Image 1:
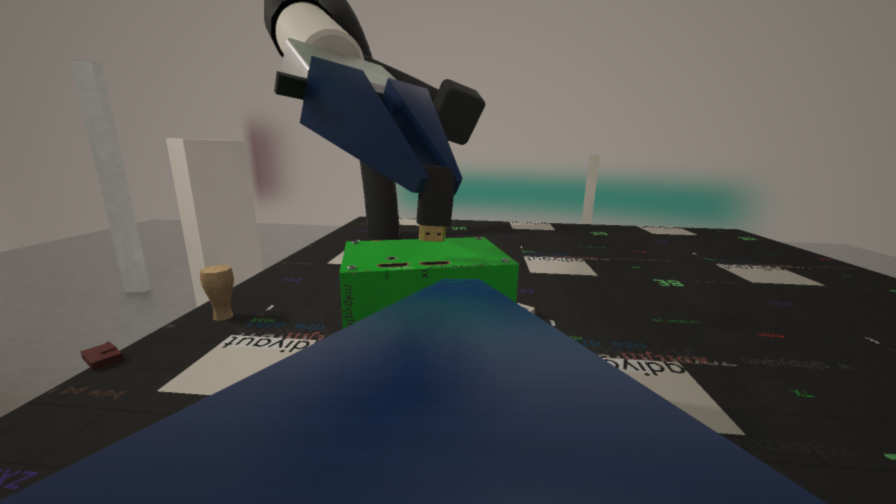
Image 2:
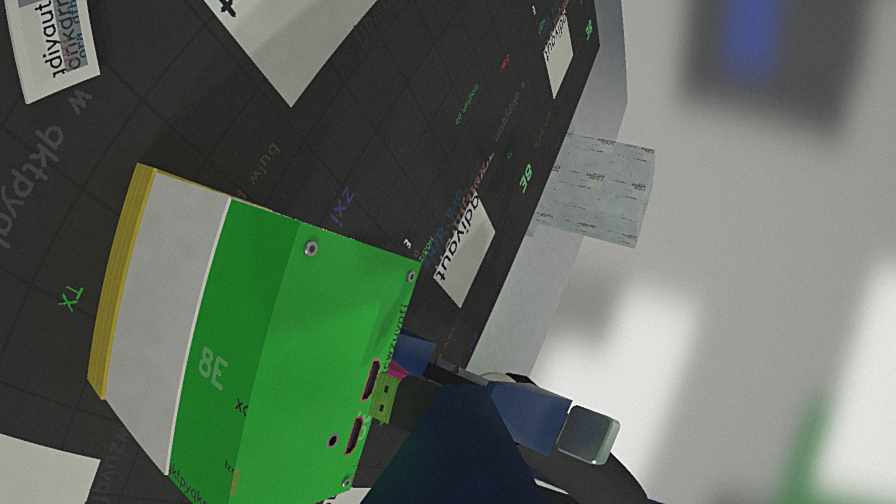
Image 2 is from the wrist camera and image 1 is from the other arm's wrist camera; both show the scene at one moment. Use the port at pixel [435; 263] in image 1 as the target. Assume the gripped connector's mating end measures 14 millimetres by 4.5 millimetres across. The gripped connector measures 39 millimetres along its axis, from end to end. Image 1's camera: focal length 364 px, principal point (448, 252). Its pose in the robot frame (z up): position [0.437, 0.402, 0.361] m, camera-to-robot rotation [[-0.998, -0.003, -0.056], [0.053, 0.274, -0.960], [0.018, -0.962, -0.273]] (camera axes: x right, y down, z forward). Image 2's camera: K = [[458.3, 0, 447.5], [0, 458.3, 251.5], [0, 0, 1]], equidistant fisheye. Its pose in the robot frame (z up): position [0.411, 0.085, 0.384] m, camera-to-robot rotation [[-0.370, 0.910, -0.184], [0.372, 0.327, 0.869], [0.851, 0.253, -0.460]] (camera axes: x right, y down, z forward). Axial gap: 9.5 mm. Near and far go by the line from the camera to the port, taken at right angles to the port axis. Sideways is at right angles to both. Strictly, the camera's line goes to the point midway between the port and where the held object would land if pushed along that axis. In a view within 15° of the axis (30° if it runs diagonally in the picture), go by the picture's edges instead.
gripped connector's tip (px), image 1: (432, 240)
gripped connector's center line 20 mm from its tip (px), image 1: (435, 204)
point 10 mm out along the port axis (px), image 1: (435, 244)
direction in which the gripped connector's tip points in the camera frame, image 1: [-0.10, 0.96, 0.26]
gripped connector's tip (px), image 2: (376, 393)
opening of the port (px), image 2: (371, 380)
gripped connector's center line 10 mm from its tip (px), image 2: (403, 404)
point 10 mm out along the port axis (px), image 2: (395, 391)
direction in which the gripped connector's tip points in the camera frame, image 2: [-0.88, -0.18, 0.45]
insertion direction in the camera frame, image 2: [-0.85, -0.25, 0.46]
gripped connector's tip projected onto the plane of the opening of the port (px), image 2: (353, 381)
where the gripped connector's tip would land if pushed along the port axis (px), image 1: (432, 257)
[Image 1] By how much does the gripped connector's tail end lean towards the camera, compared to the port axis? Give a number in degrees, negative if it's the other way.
0
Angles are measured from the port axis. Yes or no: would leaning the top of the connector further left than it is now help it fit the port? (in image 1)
yes
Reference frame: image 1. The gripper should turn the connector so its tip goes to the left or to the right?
So the tip goes to the right.
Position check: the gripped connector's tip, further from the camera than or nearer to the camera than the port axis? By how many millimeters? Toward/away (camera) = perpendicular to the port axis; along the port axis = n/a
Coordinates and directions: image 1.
10.2 mm further
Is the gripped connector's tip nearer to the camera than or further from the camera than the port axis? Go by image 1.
further
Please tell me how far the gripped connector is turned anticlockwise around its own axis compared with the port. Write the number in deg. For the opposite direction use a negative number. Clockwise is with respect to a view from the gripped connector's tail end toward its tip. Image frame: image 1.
-1
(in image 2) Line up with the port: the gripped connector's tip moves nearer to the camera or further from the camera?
further
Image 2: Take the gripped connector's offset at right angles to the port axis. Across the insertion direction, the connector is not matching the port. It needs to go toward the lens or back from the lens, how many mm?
Back from the lens, 9.8 mm.
